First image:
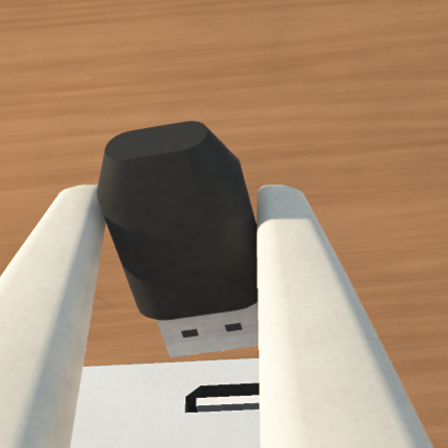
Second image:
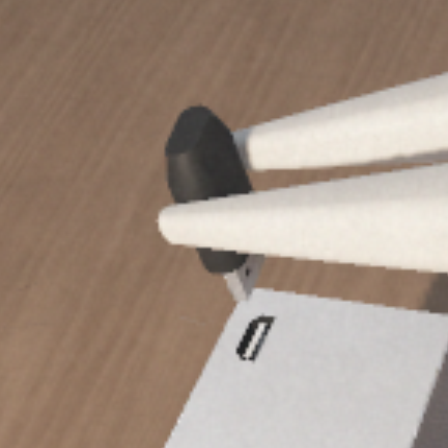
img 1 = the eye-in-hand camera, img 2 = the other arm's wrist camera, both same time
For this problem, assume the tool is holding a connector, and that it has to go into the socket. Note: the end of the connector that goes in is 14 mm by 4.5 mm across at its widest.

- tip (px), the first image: (219, 341)
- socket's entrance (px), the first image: (232, 397)
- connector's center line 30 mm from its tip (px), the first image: (165, 171)
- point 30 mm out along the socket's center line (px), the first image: (210, 270)
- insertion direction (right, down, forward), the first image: [0.09, 0.67, 0.74]
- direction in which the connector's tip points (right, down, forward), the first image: [0.21, 0.77, 0.60]
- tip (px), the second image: (248, 276)
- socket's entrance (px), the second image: (254, 337)
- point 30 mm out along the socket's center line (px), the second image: (235, 212)
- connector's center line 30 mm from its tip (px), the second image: (197, 152)
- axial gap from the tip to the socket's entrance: 15.6 mm
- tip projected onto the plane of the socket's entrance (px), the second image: (258, 338)
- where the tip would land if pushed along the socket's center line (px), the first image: (230, 402)

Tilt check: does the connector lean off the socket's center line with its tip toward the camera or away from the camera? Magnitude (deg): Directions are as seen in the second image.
away, 3°

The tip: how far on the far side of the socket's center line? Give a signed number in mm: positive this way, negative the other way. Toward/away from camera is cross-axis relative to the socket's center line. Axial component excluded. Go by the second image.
-0.6

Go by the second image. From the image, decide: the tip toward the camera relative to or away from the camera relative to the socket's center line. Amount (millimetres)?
toward, 0.6 mm

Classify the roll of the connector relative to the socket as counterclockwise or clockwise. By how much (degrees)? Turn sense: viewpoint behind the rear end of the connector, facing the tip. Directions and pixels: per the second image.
0°

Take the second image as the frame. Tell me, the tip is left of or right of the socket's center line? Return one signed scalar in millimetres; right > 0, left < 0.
0.7
